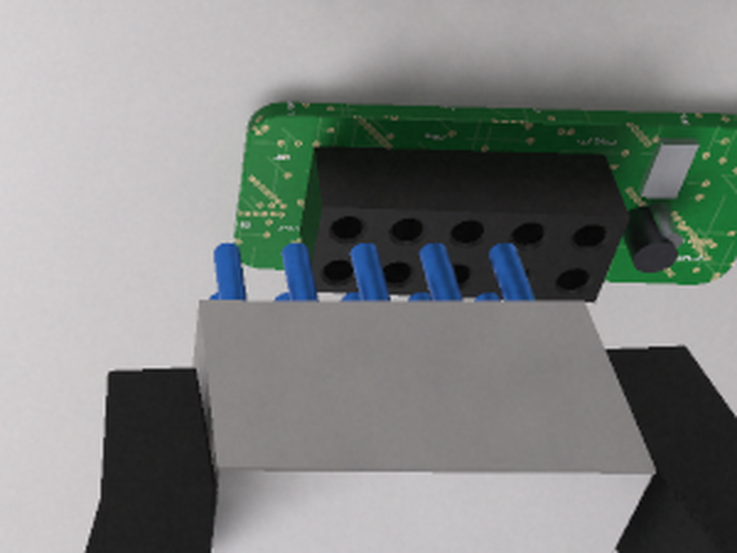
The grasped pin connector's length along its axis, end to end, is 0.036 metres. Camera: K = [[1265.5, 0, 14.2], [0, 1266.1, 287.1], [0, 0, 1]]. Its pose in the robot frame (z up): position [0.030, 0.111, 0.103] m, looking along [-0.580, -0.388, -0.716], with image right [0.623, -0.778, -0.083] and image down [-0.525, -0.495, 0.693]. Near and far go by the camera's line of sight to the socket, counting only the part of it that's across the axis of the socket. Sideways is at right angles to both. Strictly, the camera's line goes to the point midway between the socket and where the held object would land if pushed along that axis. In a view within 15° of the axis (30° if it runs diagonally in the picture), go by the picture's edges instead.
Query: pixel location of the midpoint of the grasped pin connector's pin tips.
[358, 277]
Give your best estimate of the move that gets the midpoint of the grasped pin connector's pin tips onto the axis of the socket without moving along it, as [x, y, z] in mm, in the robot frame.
[1.3, -22.9, 0.0]
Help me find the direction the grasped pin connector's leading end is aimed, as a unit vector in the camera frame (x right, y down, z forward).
[0.03, -0.69, 0.72]
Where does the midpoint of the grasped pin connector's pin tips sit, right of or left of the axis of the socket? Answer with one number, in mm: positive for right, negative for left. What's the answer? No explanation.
-13
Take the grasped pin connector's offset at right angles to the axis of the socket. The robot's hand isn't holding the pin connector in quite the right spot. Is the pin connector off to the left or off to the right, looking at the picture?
It's off to the left.
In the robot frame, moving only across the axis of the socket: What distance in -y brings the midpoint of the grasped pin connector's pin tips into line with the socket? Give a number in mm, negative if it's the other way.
23
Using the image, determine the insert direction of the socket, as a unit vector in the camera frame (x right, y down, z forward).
[0.08, -0.69, 0.72]
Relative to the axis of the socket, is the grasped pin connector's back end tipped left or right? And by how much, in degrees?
Right, 3°
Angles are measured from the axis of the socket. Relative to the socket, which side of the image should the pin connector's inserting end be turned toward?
Right
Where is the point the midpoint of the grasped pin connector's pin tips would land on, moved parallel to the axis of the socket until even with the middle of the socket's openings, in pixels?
[341, 173]
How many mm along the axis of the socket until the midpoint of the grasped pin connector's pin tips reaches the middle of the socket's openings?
20 mm
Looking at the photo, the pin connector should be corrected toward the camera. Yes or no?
No
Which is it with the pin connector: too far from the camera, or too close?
Too close to the camera, 19 mm.
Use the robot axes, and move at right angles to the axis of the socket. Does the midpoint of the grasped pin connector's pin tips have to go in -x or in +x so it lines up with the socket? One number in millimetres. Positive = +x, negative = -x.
1
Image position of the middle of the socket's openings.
[462, 256]
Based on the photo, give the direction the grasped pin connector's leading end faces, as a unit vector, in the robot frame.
[-0.04, 0.04, -1.00]
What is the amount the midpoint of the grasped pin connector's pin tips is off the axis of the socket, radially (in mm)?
23 mm
